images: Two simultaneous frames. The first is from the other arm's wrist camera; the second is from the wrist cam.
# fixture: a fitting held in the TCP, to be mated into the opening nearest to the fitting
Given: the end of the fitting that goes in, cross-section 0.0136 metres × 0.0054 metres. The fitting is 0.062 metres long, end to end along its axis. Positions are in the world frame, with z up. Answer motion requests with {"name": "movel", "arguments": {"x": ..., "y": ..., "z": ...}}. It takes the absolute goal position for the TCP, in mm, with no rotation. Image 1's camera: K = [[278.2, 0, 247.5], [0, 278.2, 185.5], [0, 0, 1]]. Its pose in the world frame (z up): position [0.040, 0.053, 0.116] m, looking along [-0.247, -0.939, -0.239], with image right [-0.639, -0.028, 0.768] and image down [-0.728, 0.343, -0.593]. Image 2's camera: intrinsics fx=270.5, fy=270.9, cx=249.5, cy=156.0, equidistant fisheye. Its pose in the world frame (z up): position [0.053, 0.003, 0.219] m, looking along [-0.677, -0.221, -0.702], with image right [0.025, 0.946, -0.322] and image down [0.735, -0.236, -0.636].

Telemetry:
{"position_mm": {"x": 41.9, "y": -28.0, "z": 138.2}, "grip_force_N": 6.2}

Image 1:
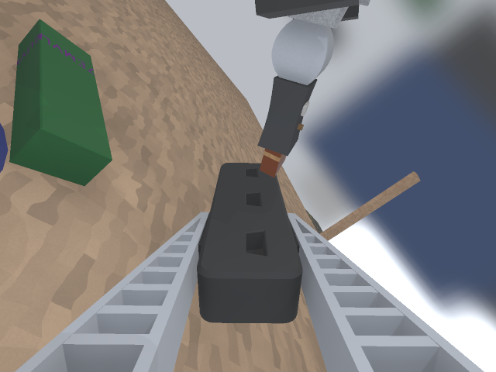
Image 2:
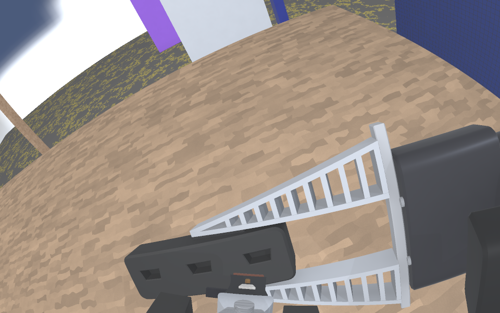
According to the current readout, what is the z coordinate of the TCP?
138.2 mm
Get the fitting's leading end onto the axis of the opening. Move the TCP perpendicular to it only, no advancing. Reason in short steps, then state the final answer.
Now at {"x": 41.9, "y": -28.0, "z": 138.2}
Move by {"x": 2.9, "y": 0.3, "z": -3.4}
x: 41.9 + 2.9 = 44.8
y: -28.0 + 0.3 = -27.7
z: 138.2 - 3.4 = 134.8
Final answer: {"name": "movel", "arguments": {"x": 44.8, "y": -27.7, "z": 134.8}}
